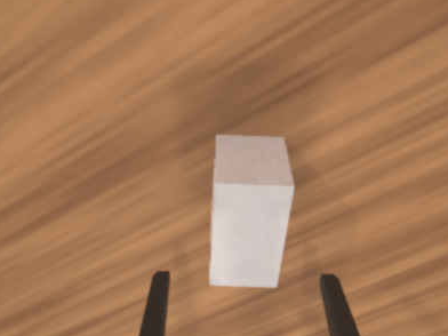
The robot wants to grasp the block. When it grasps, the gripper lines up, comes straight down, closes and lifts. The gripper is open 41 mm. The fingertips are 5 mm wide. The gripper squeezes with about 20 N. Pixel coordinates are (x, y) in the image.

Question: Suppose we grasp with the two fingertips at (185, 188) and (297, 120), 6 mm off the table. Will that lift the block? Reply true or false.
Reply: false
